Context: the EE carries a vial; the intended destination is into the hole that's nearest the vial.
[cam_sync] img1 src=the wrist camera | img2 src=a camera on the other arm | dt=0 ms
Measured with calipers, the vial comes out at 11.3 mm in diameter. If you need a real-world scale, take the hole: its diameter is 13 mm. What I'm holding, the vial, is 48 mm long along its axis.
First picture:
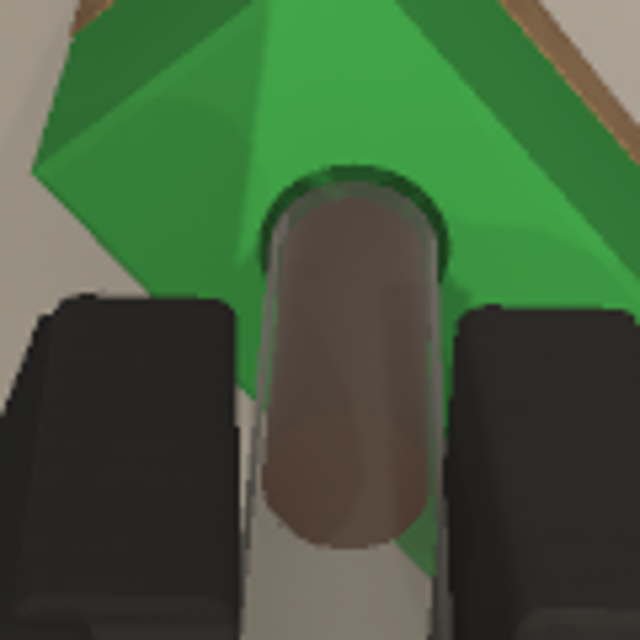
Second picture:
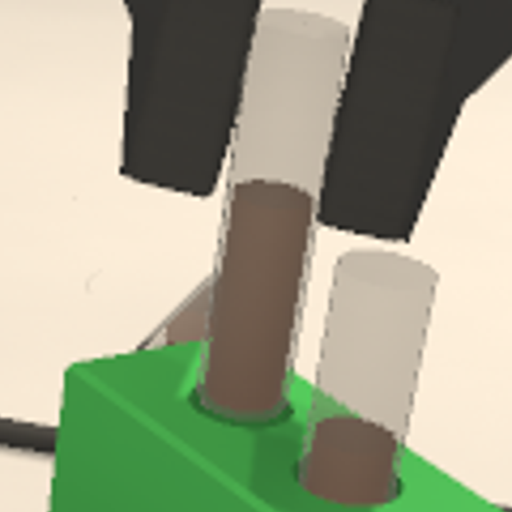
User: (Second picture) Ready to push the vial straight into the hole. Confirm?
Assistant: Yes. It's lined up and straight, so push it straight in.
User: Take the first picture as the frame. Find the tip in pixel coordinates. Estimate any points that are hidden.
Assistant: (353, 248)
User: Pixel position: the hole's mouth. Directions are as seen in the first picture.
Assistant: (353, 249)
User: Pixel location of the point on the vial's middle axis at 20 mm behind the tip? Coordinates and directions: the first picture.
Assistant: (348, 413)
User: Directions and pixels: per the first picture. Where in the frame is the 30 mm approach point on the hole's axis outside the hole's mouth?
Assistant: (345, 514)
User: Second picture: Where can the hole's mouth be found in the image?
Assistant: (240, 403)
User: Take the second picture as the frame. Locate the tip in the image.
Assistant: (241, 401)
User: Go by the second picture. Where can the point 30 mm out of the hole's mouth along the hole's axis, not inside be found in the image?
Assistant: (277, 172)
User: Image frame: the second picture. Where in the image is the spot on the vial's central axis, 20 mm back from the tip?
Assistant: (265, 250)
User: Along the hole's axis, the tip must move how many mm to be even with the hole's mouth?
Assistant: 0.2 mm
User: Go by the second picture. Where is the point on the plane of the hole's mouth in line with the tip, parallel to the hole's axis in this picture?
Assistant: (240, 403)
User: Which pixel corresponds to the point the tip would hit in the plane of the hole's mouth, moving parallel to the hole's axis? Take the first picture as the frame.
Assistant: (353, 246)
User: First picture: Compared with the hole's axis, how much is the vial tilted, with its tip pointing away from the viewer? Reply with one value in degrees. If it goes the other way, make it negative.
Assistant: 0
